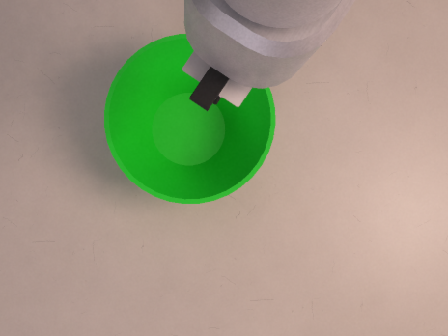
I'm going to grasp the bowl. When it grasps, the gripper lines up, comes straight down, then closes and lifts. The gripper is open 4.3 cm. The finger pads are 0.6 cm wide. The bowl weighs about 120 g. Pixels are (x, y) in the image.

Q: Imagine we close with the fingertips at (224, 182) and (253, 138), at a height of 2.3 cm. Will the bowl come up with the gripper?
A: No.
